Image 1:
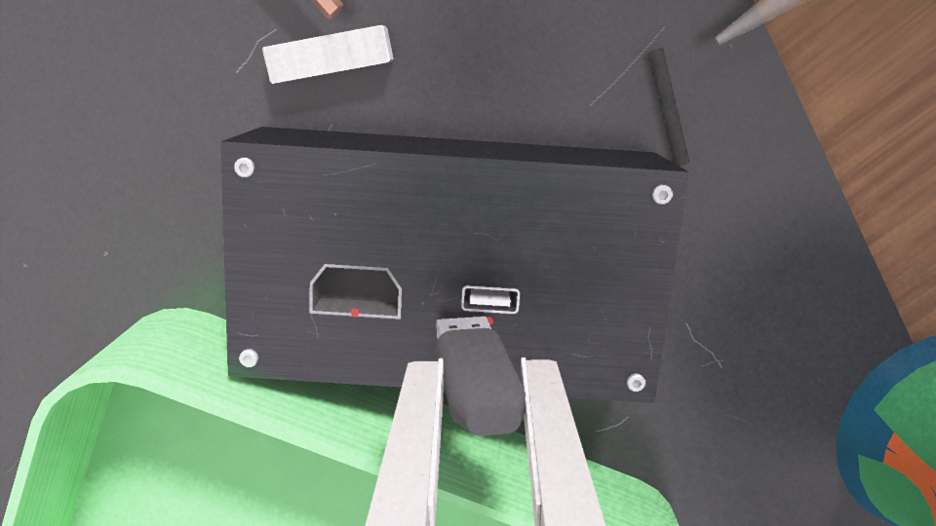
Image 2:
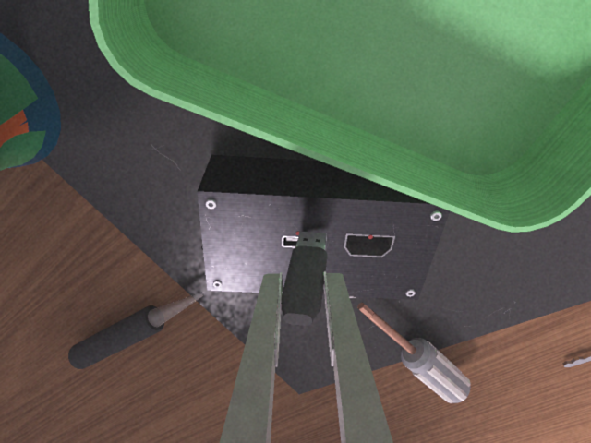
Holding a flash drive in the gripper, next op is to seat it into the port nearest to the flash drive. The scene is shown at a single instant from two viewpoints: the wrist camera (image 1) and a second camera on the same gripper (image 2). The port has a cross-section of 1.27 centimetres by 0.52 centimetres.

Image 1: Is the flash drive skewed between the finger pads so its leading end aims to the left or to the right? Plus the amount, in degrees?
8.3° left

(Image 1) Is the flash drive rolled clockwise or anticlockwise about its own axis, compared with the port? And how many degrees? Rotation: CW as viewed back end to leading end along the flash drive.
4.6° anticlockwise

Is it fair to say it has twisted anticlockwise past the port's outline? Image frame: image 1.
Yes

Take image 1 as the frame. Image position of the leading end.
(461, 326)

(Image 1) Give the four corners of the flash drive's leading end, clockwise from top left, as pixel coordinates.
(436, 319), (486, 316), (486, 333), (436, 336)

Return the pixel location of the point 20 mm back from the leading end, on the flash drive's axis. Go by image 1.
(473, 360)

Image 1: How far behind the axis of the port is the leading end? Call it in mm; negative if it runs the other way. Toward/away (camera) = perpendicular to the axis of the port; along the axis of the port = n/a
5.8

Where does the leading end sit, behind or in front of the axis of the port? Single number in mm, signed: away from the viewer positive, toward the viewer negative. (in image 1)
5.8

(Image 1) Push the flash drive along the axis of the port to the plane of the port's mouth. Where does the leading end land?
(461, 322)

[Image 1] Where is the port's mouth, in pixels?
(490, 299)

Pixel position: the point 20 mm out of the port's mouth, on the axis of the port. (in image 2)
(297, 273)

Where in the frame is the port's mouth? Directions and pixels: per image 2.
(297, 242)

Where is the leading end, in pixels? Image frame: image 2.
(313, 236)

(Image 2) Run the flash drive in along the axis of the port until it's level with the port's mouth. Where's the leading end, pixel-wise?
(312, 232)

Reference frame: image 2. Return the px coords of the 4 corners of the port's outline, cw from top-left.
(283, 237), (311, 238), (310, 247), (282, 246)
